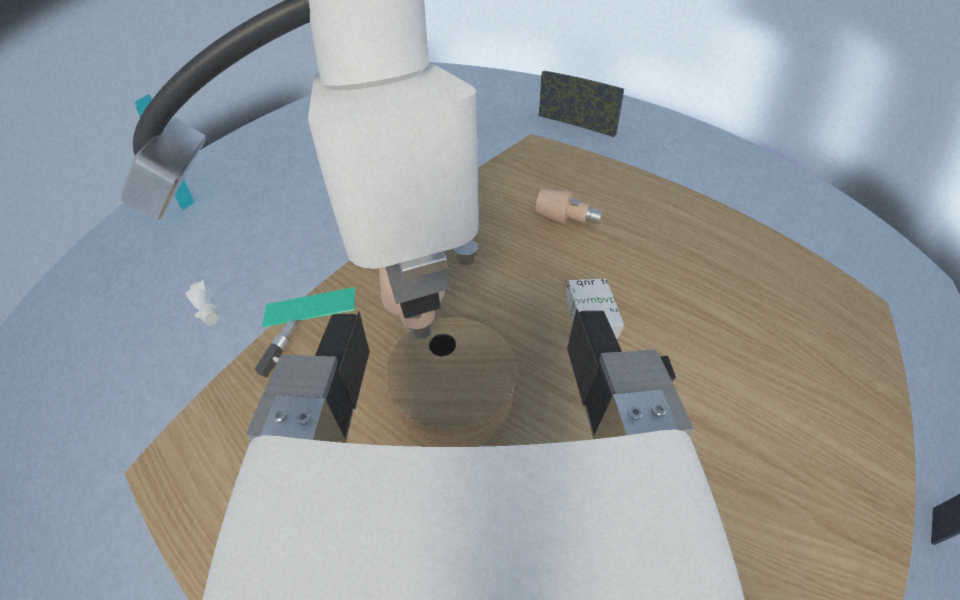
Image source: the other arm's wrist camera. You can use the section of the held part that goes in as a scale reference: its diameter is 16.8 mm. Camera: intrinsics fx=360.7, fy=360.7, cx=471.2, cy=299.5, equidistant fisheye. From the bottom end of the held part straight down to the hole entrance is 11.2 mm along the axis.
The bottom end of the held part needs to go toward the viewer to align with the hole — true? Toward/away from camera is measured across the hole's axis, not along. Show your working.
Tip at (421, 330), hole at (442, 344)
Gap along the axis ≈ 11.2 mm
Pushed straight in, it lands at (423, 339)
Its miss has a component of 9.0 px away from the viewer
Scale that way ≈ 1.08 px/mm
Offset = 9.0 / 1.08 = 8.3 mm
=> yes

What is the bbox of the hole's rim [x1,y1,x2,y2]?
[429, 334, 455, 355]

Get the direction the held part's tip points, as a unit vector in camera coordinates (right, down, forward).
[0.03, 0.67, 0.74]
